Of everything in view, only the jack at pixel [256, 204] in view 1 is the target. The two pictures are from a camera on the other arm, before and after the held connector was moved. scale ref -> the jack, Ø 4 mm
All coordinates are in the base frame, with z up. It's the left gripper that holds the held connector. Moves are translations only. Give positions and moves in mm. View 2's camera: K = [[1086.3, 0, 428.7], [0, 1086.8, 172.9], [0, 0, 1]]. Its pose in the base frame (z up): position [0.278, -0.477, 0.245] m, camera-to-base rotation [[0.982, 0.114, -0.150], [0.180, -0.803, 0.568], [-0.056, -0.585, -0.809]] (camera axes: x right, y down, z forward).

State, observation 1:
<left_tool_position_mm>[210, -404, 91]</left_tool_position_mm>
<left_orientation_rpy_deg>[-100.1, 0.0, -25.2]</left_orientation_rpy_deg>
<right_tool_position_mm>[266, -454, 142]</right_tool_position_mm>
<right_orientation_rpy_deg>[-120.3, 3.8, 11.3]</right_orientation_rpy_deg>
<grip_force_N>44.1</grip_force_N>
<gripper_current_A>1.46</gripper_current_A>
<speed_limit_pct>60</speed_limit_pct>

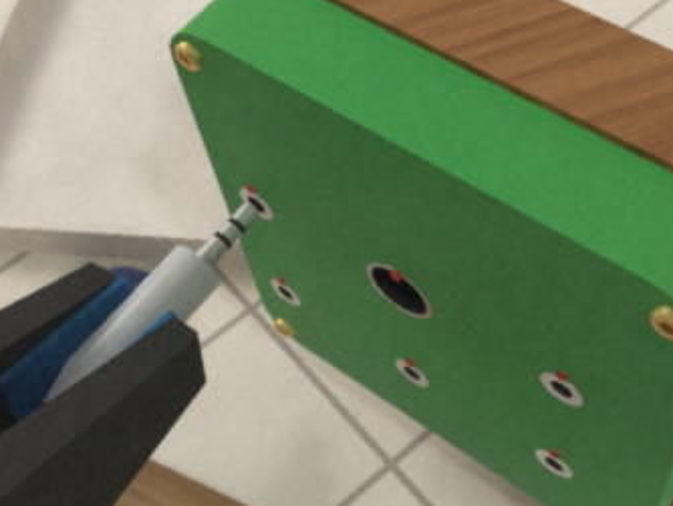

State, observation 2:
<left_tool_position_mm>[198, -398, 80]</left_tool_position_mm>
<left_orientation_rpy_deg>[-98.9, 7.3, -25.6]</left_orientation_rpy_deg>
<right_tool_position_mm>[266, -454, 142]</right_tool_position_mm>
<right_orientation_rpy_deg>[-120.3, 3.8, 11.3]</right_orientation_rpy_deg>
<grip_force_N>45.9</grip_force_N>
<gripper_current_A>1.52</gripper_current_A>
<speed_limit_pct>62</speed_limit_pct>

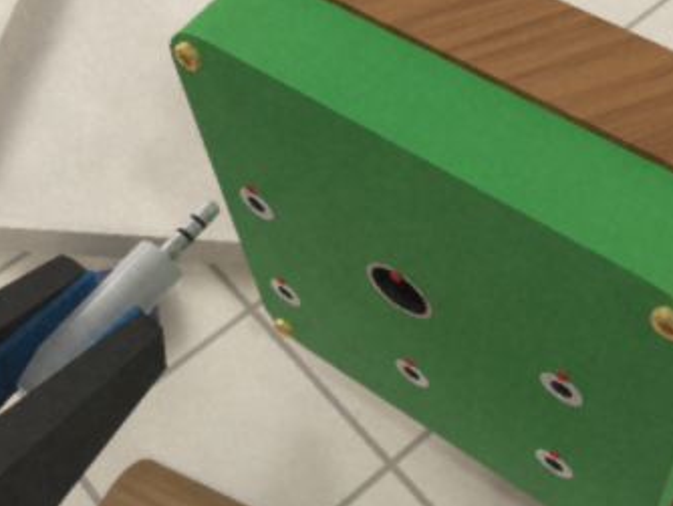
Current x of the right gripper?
266
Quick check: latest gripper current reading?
1.52 A
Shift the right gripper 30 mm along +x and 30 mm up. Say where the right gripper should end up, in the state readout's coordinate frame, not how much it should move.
[296, -454, 172]
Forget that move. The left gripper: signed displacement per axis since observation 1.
[-12, 6, -11]
